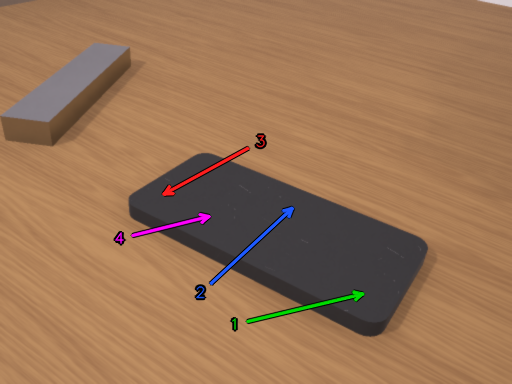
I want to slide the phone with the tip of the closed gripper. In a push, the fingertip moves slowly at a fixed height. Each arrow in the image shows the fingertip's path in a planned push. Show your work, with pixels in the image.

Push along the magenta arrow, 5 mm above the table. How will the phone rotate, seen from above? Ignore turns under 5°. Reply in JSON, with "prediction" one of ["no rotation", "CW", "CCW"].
Center of mass: (272, 227)
Path: (132, 235) to (208, 216)
Looking along the push, its line passes 23 mm left of the center of mass.
Pushing on the left turns it clockwise.
Answer: {"prediction": "CW"}
